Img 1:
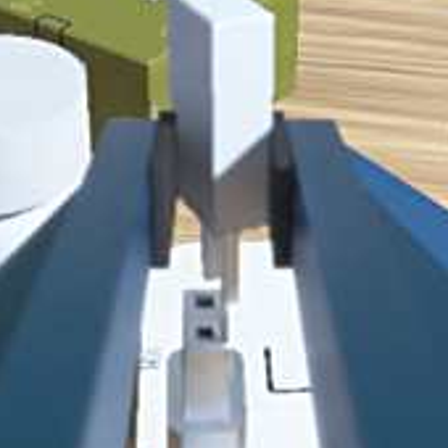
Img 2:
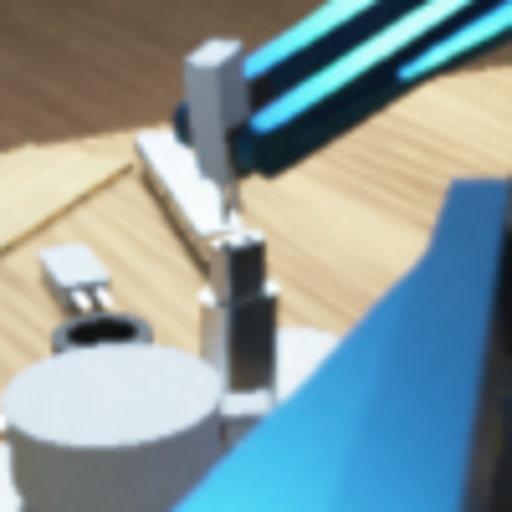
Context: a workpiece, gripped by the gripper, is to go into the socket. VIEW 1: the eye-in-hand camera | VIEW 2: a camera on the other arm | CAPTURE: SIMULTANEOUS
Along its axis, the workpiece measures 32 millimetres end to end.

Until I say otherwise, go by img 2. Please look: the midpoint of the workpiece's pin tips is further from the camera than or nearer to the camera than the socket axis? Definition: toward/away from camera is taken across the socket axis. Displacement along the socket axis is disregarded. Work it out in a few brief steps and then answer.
Img 2: lower end at [231, 218], socket at [237, 239]
Img 1: lower end at [220, 288], socket at [205, 315]
Let g be the gap along the axis, d the offset away from img 2's camera, and s the offset to the right in img 2
s ≈ -1.0 mm
In img 2 it looks 3.9 mm out along the axis: 0.92 g + 0.39 d = 3.9
In img 1 it looks 1.6 mm across the axis (right is positive): 0.76 d - 0.65 s = 1.6
Solving: g = 3.7 mm, d = 1.2 mm
=> Further
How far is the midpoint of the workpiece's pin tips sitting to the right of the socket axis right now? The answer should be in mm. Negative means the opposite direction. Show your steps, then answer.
Lower end at [231, 218], socket at [237, 239]
Gap along the axis ≈ 3.7 mm
Pushed straight in, it lands at [232, 237]
Its miss has a component of 5.5 px to the left
Scale that way ≈ 5.52 px/mm
Offset = 5.5 / 5.52 = 1.0 mm
=> -1.0
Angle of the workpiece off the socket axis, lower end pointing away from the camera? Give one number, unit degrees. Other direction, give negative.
4
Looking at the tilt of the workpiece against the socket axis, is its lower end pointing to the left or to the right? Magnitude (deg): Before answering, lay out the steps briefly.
Lower end at [231, 218]
30 mm back along its center line: [214, 65]
If it were straight, that would be at [227, 61]
The difference has a component of 13.1 px to the left
At about 5.82 px/mm, that's 13.1 / 5.82 = 2.3 mm
Its back end leans asin(2.3 / 30) = 4° that way, so its lower end points to the right
=> Right, 4°
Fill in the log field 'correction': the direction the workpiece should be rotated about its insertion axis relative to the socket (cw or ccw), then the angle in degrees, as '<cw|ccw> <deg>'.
cw 23
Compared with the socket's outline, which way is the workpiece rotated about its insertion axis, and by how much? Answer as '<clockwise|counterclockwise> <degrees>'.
counterclockwise 23
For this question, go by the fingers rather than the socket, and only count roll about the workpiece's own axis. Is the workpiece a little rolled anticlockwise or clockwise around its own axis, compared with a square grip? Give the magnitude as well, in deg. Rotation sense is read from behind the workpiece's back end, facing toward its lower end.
Anticlockwise, 25°
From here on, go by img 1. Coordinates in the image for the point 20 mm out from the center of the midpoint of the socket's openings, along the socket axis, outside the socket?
[203, 159]
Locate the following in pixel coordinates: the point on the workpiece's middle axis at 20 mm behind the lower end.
[219, 118]
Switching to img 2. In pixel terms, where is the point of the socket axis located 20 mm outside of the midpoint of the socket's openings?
[235, 137]
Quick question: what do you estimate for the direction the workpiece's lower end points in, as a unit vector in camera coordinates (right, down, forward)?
[-0.01, 0.88, 0.47]
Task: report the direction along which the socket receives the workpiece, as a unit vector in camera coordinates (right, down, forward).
[-0.06, 0.92, 0.39]
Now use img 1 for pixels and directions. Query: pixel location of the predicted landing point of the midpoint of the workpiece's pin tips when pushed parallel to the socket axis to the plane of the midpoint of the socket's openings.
[220, 315]
